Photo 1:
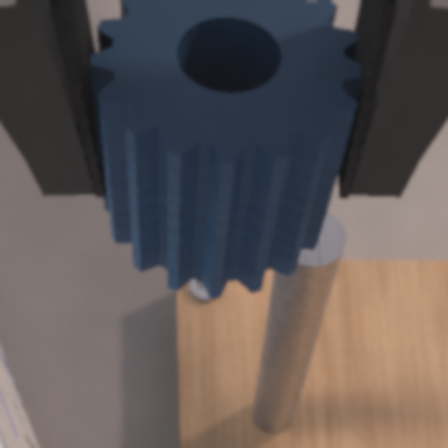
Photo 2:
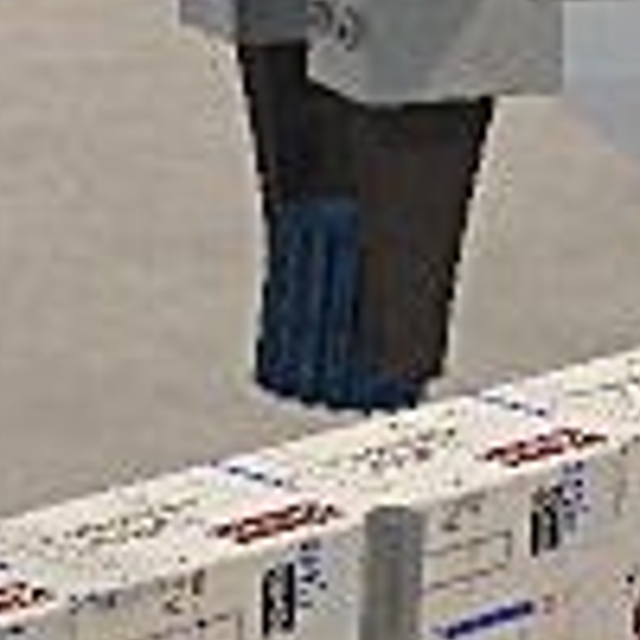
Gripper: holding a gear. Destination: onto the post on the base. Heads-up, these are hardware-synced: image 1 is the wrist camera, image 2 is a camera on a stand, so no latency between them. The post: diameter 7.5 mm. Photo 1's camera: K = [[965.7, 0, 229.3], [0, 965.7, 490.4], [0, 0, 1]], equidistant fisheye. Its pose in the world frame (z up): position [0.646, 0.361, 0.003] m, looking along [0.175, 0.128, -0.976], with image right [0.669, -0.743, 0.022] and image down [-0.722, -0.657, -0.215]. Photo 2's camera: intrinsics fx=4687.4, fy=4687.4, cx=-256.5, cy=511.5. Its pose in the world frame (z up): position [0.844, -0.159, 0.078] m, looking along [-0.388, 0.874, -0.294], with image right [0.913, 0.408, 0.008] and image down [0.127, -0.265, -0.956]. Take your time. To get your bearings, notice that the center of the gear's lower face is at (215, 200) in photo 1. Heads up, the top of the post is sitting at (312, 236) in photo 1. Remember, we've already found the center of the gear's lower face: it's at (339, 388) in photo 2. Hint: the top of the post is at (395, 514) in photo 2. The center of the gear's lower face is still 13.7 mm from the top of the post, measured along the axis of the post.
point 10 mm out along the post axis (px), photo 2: (399, 437)
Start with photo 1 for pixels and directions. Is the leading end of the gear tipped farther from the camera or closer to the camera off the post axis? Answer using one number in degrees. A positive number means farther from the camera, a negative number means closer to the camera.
-3.4
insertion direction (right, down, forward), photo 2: [-0.01, 0.96, 0.29]
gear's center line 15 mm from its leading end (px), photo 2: (352, 274)
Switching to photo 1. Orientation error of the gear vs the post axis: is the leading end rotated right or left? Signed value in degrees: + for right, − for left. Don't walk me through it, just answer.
-1.8
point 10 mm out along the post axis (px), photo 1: (322, 192)
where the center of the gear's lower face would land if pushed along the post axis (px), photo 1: (214, 260)
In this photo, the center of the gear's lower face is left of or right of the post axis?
left
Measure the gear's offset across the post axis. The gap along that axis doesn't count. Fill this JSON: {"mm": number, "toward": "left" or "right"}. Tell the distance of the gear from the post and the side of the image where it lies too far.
{"mm": 10.5, "toward": "left"}
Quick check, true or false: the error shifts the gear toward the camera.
True
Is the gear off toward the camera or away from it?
toward
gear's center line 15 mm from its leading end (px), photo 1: (224, 105)
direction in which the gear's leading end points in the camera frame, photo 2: [-0.07, 0.95, 0.31]
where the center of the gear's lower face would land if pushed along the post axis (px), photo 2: (334, 492)
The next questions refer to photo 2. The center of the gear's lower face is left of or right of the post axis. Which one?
left
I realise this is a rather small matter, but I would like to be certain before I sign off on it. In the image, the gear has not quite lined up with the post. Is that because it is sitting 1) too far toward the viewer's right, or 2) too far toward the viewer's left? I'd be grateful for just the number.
2
